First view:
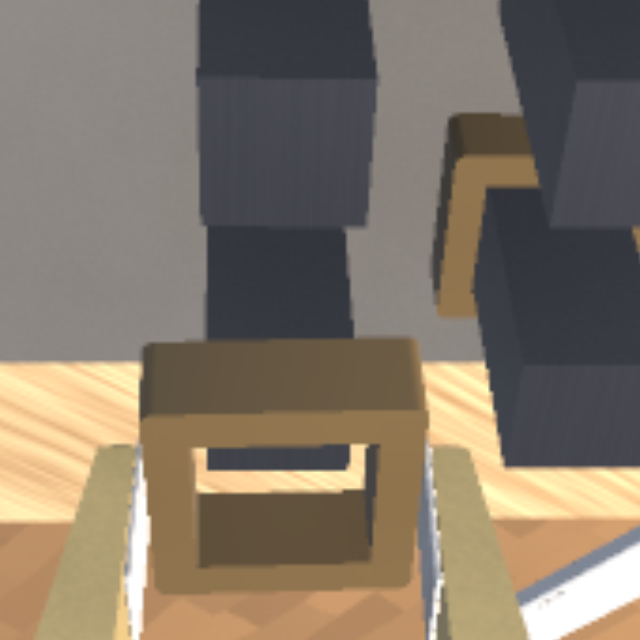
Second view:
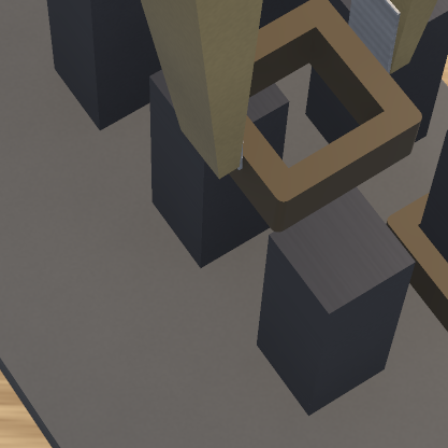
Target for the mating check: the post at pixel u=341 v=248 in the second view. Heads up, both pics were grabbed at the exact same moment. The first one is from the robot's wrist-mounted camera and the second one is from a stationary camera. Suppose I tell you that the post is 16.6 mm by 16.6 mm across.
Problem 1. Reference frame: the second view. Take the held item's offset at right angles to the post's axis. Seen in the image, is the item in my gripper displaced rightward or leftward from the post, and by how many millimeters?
Leftward, 9.9 mm

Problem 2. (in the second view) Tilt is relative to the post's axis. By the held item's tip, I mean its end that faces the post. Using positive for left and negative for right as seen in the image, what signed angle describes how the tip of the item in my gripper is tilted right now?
2°

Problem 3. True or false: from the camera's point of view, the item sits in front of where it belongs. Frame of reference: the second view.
False

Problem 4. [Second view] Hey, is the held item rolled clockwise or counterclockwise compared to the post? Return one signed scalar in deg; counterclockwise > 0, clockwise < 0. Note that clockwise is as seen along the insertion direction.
1

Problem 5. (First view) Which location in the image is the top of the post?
x=279, y=419

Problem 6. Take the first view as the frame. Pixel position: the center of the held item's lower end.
x=280, y=434

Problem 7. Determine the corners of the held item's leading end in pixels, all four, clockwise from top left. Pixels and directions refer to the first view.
x=140, y=340, x=419, y=334, x=401, y=515, x=158, y=522

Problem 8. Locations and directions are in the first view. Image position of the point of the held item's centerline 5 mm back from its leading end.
x=282, y=471

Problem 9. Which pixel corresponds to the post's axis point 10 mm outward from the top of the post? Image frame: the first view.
x=281, y=483

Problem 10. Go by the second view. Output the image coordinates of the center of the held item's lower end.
x=296, y=130

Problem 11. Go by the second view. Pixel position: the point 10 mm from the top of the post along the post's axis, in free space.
x=348, y=217

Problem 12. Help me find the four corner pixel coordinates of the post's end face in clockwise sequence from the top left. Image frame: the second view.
x=268, y=234, x=354, y=184, x=415, y=261, x=329, y=314

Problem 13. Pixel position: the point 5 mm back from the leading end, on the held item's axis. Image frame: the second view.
x=299, y=113

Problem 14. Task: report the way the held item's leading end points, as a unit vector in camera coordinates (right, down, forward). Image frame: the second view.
[-0.01, 0.36, 0.93]

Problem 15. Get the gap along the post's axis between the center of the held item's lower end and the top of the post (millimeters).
16.4 mm

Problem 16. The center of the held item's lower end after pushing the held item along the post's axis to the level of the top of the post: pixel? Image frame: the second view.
x=289, y=184

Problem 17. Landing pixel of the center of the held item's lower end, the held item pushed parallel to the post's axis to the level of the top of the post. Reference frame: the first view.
x=276, y=325
